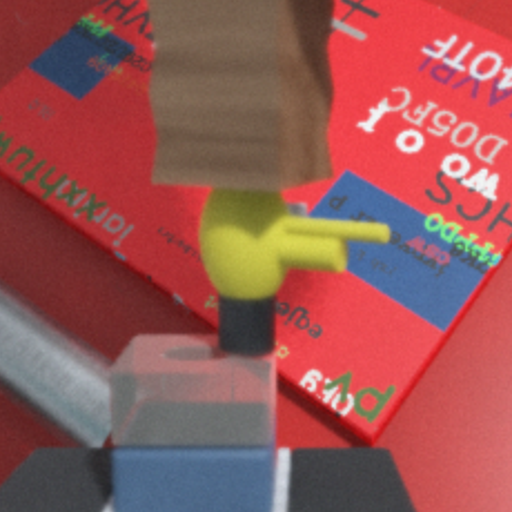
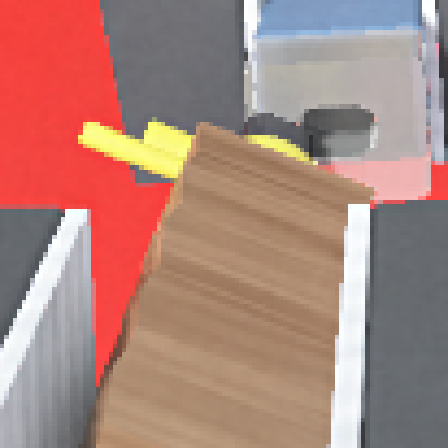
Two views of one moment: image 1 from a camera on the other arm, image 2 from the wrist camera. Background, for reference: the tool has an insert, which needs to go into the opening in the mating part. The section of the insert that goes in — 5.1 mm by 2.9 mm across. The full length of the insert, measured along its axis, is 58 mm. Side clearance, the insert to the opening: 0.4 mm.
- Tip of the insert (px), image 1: (247, 348)
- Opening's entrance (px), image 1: (198, 352)
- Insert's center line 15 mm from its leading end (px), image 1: (245, 170)
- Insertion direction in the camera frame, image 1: [0.00, 0.99, 0.12]
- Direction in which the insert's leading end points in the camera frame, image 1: [0.00, 0.99, 0.14]
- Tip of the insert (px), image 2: (278, 137)
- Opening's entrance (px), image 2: (337, 133)
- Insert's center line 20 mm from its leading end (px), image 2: (249, 270)
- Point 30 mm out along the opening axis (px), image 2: (312, 367)
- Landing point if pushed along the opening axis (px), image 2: (278, 135)
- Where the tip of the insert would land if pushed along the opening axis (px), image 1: (247, 353)

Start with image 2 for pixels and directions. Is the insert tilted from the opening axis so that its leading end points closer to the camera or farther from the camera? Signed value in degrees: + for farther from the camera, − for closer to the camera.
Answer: +1

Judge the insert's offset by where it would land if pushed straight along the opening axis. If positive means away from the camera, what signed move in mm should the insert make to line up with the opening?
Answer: -0.7 mm

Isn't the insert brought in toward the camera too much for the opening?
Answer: No

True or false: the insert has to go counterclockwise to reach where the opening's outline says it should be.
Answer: True.

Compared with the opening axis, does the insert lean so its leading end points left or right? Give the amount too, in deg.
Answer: 0 degrees
